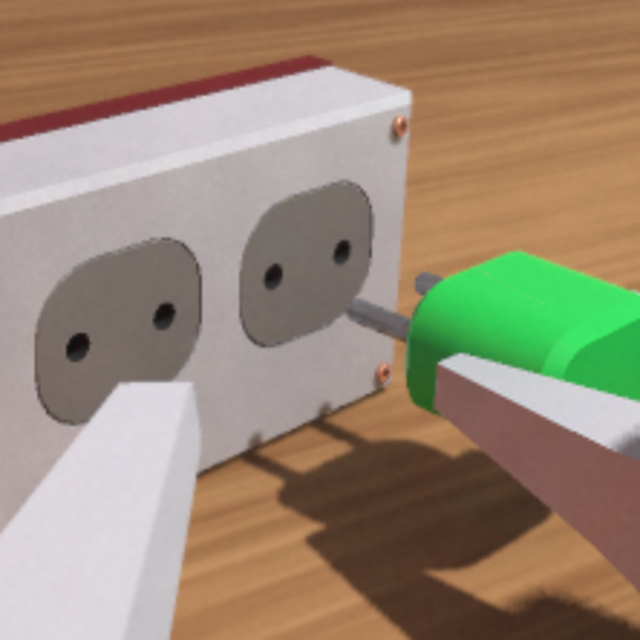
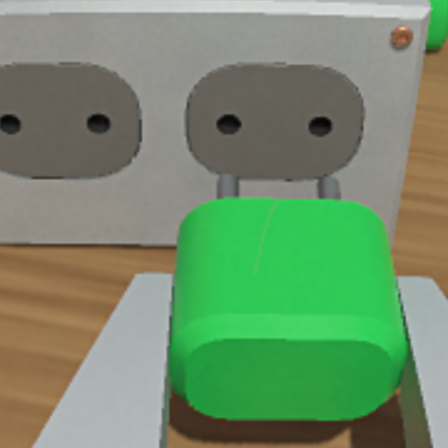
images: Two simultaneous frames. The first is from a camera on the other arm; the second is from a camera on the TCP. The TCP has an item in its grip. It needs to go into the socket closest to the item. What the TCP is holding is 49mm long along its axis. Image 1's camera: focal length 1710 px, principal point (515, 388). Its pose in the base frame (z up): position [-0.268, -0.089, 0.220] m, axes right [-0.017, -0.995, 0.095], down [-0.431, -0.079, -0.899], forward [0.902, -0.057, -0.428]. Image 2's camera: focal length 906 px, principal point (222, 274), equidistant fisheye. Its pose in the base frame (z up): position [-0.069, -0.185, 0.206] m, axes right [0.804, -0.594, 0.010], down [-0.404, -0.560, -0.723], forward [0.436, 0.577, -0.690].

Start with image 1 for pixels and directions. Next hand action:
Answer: It's lined up and straight, so push it straight in.

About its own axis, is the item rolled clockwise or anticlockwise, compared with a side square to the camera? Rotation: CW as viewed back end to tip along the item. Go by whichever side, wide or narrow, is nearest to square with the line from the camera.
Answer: Anticlockwise
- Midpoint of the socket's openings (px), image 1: (308, 264)
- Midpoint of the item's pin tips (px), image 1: (387, 294)
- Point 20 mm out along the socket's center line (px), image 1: (390, 296)
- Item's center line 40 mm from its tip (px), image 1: (566, 365)
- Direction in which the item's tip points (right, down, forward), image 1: [-0.80, -0.33, 0.50]
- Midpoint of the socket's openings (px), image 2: (274, 125)
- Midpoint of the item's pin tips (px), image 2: (278, 182)
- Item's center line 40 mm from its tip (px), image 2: (286, 339)
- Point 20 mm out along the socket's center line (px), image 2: (278, 184)
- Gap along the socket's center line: 0.019 m
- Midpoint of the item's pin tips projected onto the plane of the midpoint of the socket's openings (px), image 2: (274, 125)
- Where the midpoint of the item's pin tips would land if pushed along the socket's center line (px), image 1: (308, 264)
